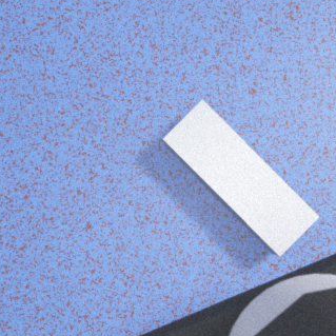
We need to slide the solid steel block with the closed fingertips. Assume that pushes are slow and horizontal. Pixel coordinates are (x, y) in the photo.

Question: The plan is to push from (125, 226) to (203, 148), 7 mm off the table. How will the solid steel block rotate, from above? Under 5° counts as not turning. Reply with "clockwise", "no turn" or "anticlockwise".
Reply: clockwise
